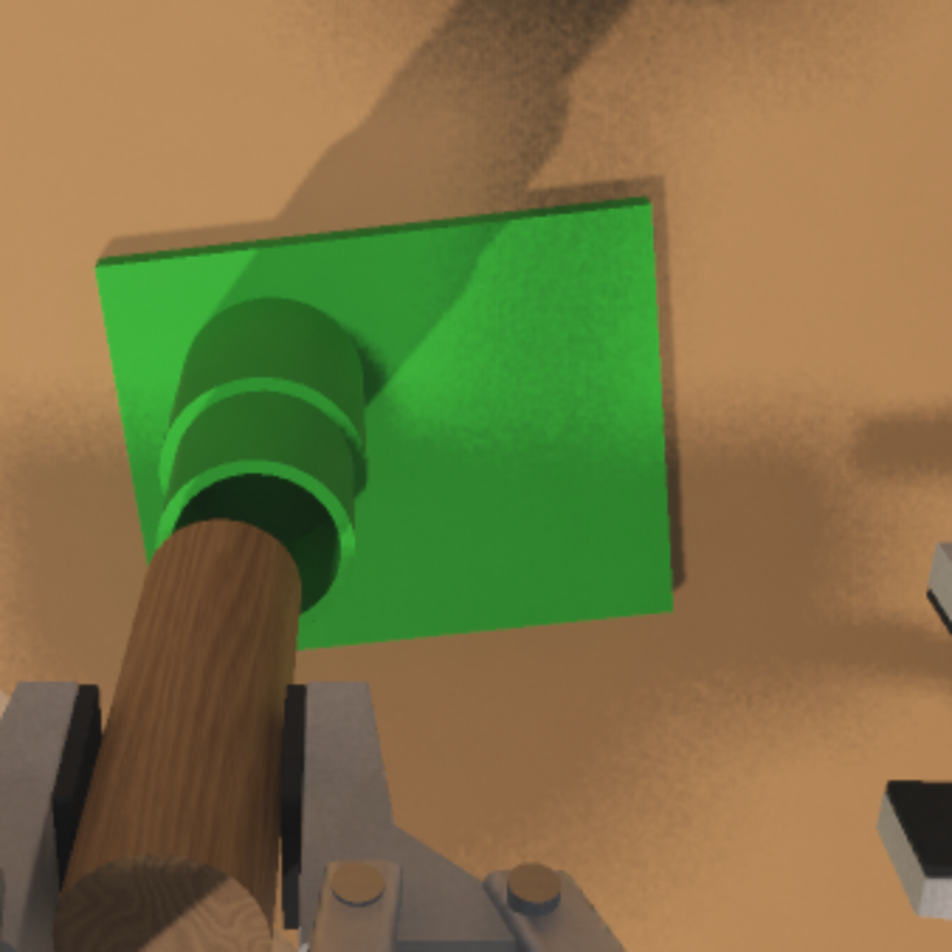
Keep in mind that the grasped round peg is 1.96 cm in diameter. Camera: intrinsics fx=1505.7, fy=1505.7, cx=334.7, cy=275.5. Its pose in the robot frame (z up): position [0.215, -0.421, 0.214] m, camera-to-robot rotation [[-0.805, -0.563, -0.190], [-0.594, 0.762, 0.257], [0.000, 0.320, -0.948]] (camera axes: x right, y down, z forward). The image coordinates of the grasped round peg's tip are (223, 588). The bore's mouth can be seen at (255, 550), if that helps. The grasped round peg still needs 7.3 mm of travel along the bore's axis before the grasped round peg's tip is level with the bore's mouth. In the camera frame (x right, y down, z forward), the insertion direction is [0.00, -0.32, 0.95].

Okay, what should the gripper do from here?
Move the grasped round peg 3.5 mm to the right and 1.7 mm nearer to the camera. Then push it straight in.

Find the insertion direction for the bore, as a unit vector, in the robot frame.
[0.00, 0.00, -1.00]

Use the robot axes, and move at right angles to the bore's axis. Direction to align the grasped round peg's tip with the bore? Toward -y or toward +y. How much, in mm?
3.2 mm -y

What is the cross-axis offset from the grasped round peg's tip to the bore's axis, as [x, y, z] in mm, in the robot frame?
[-2.3, -3.2, 0.0]

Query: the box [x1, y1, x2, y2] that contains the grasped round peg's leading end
[145, 519, 301, 654]

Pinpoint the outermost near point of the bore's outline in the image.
(265, 474)

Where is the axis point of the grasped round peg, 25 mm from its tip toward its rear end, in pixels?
(201, 711)

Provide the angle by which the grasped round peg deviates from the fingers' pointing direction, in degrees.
2

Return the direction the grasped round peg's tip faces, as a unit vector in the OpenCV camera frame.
[0.02, -0.35, 0.94]

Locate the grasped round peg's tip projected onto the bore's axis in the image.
(252, 579)

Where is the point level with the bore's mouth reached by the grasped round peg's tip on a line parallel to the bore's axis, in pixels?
(227, 559)
